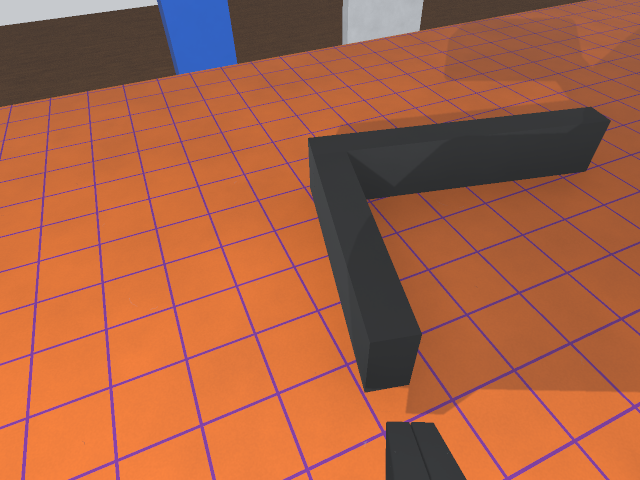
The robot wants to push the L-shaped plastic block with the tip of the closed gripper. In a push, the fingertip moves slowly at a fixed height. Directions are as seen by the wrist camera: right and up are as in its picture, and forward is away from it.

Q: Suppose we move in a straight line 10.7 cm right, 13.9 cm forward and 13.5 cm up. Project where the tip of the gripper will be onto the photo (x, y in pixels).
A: (537, 116)

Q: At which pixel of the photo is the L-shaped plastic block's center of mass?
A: (420, 188)

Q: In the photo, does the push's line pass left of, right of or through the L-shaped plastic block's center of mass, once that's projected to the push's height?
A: Right of it

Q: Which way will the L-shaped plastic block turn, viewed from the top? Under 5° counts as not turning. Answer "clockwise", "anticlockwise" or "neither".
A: anticlockwise
